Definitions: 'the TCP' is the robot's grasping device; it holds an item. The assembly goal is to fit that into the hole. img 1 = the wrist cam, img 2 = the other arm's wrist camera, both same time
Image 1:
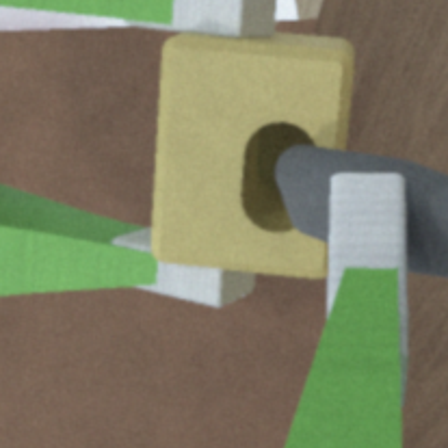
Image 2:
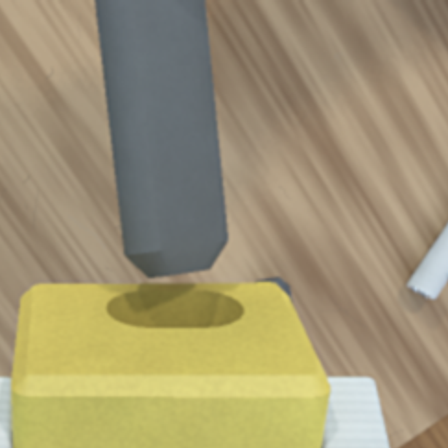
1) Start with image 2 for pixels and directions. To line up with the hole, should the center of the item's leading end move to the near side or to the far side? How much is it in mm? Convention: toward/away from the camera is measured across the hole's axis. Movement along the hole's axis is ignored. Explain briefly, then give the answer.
Leading end at (179, 273), hole at (174, 308)
Gap along the axis ≈ 3.9 mm
Pushed straight in, it lands at (177, 296)
Its miss has a component of 11.7 px to the far side
Scale that way ≈ 2.66 px/mm
Offset = 11.7 / 2.66 = 4.4 mm
=> 4.4 mm to the near side
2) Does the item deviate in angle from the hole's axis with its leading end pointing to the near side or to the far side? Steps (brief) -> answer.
If it were straight, the item would be seen about 67° from end-on
It's seen about 88° from end-on
Its tail end leans 88 - 67 = 21° to the far side, so its leading end points to the near side
=> near side
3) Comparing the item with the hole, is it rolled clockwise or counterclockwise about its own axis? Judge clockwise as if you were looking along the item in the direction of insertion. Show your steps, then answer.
Across its leading end, its midline runs from (150, 278) to (207, 269)
Matched to the hole, that would run from (146, 278) to (211, 269)
So it's rolled about 24° counterclockwise
=> counterclockwise
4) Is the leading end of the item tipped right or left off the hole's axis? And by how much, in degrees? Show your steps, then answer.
Leading end at (179, 273)
30 mm back along its center line: (157, 74)
If it were straight, that would be at (193, 72)
The difference has a component of 36.4 px left
At about 7.0 px/mm, that's 36.4 / 7.0 = 5.2 mm
Its tail end leans asin(5.2 / 30) = 10° that way, so its leading end points right
=> 10° right
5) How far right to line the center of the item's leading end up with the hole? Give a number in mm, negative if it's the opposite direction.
-0.4
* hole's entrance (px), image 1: (279, 177)
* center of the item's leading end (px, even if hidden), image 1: (300, 188)
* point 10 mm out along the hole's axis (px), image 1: (275, 188)
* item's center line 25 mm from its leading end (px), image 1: (352, 202)
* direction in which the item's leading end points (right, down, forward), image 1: [-0.31, -0.12, 0.94]
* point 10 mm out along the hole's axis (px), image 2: (178, 246)
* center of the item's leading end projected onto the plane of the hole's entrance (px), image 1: (301, 184)
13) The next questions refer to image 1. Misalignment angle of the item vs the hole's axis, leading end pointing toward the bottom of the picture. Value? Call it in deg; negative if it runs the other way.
6
